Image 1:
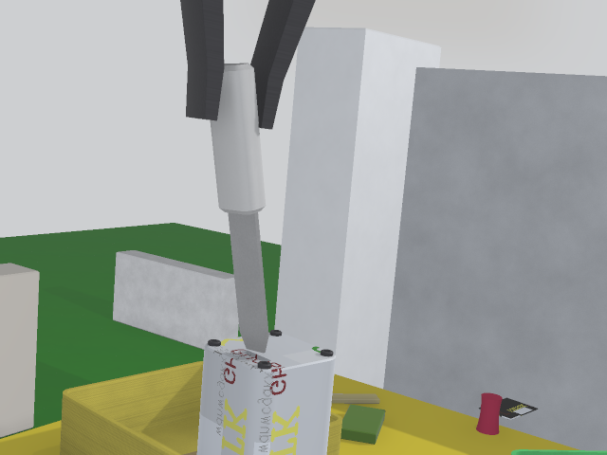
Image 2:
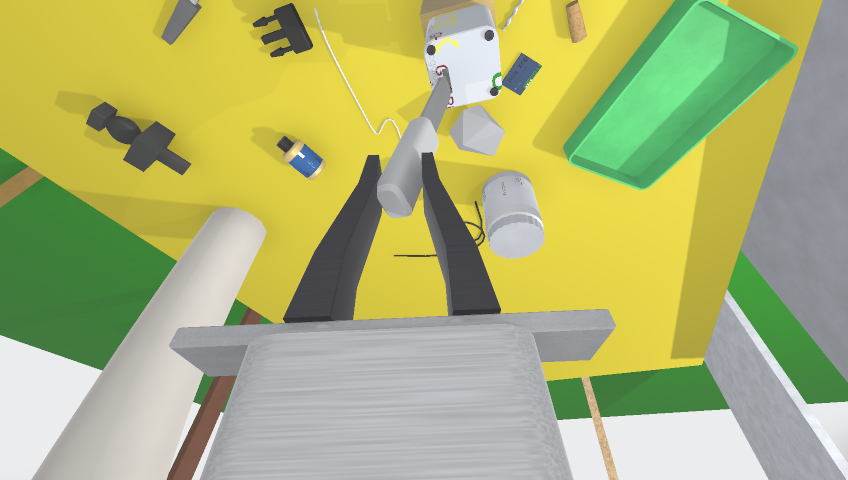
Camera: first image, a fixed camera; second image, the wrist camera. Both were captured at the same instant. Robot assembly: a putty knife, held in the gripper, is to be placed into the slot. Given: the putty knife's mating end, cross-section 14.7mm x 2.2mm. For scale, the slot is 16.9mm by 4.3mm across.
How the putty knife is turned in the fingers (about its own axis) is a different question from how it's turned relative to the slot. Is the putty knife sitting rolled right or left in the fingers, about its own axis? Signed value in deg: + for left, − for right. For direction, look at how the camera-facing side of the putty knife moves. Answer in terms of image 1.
-22.7
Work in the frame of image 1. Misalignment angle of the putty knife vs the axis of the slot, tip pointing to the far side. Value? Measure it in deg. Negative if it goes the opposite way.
+6.7
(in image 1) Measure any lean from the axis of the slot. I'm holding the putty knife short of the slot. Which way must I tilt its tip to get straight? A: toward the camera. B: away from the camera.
A
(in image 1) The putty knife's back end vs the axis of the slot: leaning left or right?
left
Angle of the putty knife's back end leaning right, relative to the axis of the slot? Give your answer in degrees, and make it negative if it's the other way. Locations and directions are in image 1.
-9.1
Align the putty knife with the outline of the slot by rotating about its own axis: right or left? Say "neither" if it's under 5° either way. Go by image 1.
left
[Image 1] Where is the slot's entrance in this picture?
(255, 355)
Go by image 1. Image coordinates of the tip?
(255, 350)
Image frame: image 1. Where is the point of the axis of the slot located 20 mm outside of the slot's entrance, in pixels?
(258, 311)
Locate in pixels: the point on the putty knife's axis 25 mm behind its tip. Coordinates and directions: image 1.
(250, 296)
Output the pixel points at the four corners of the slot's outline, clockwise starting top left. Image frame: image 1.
(239, 351), (247, 350), (271, 360), (263, 362)
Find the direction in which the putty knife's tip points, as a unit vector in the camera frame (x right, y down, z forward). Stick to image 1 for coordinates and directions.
[0.07, 0.96, 0.26]
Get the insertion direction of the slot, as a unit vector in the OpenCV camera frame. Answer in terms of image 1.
[-0.08, 0.99, 0.15]
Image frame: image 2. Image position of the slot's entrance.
(447, 81)
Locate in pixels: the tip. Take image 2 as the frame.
(447, 83)
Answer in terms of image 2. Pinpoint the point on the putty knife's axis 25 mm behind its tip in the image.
(439, 100)
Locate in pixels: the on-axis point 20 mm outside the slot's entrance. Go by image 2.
(447, 94)
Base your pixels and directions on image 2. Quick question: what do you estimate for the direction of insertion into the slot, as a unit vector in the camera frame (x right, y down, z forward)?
[0.05, -0.73, 0.69]
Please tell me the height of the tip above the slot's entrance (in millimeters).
2.4 mm
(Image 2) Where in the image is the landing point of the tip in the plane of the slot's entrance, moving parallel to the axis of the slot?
(447, 81)
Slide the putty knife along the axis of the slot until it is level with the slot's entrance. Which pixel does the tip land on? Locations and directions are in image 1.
(255, 356)
